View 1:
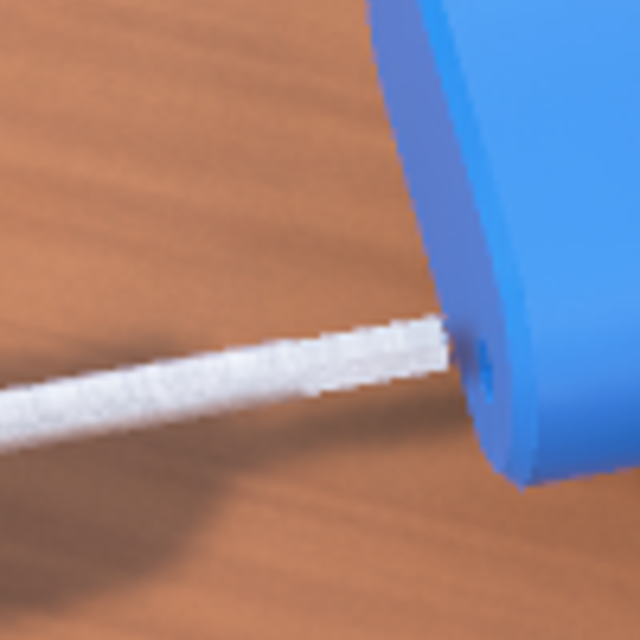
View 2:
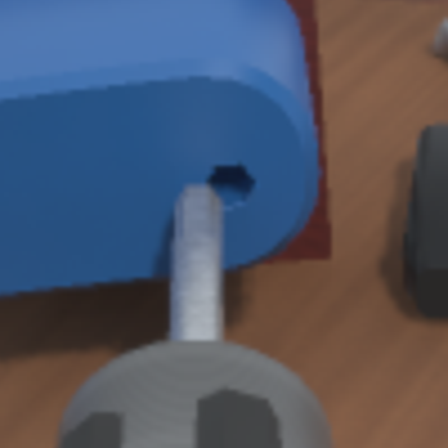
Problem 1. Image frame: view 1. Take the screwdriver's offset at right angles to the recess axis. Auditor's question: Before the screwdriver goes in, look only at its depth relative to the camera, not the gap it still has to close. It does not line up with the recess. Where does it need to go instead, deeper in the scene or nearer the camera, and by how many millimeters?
Nearer the camera, 1.7 mm
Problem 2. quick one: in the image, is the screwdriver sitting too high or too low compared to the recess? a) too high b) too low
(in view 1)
a
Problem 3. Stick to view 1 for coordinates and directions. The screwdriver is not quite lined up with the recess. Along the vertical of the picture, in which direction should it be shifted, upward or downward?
Downward
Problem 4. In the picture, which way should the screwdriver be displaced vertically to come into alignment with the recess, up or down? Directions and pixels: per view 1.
Down
